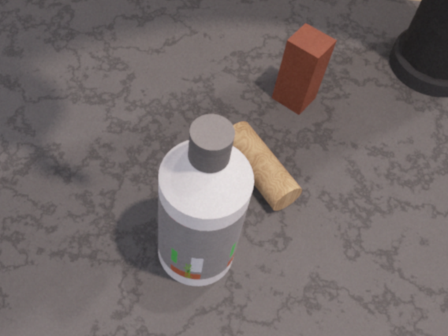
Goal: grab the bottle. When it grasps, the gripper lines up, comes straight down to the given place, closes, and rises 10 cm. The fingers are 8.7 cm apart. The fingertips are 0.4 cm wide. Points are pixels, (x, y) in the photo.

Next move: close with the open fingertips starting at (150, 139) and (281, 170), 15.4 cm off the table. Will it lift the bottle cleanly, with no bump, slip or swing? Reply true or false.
true
